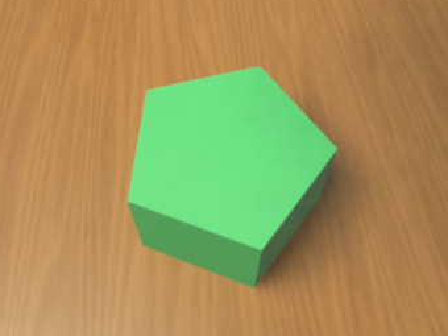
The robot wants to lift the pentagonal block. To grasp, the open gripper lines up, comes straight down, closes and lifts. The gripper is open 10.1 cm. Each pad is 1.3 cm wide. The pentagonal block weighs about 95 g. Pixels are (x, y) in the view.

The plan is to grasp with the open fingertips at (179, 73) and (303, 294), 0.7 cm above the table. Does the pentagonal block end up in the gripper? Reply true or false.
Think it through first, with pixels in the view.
Way in: clear.
The fingers overlap it by 2.9 cm from their tips.
Width at the pads: 6.3 cm
Once gripped, the pads press on it about 20° from head-on.
Weight: about 95 g
Center of mass: (225, 171), 0.6 cm horizontally from the middle of where it's gripped
The pads can hold that.
Answer: true
